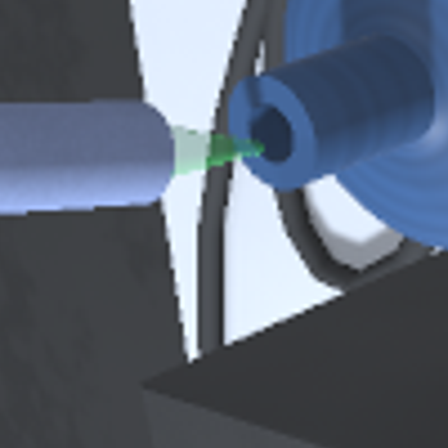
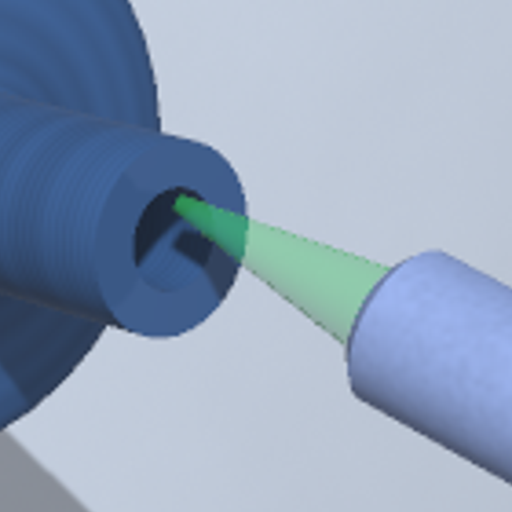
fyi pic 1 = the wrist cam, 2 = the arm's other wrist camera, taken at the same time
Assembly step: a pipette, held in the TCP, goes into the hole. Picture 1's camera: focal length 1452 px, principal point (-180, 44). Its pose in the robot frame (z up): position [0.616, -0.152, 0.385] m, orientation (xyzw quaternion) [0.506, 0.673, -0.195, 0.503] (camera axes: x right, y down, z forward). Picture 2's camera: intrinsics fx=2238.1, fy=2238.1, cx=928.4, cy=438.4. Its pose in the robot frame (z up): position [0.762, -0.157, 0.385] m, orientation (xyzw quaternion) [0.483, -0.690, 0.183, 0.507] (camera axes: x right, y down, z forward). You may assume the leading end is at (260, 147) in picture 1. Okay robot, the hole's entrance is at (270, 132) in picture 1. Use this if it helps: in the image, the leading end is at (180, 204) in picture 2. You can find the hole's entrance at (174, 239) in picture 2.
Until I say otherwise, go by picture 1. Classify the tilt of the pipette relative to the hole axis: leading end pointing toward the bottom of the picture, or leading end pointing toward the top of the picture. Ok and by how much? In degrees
Down, 12 degrees
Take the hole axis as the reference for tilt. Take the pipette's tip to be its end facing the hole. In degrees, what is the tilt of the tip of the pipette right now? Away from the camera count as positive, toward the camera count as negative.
+10°
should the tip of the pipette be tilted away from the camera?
no
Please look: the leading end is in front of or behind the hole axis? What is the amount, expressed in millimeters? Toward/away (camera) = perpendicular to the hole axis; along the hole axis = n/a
Behind, 2.1 mm
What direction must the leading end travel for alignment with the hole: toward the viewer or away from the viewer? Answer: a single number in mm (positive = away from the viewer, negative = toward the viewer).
-2.1
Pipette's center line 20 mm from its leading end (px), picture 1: (121, 153)
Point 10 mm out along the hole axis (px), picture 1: (198, 159)
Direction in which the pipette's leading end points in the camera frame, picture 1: [0.86, 0.01, 0.52]
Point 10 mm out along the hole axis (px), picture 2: (293, 272)
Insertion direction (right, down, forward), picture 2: [-0.88, -0.24, 0.42]
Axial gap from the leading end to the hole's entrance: 0.3 mm
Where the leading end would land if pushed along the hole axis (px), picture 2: (177, 203)
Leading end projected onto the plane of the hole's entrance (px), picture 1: (262, 146)
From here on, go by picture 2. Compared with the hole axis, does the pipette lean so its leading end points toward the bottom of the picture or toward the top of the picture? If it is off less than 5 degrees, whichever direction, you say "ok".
Up
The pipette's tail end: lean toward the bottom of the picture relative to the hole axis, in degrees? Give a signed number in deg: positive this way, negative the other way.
12
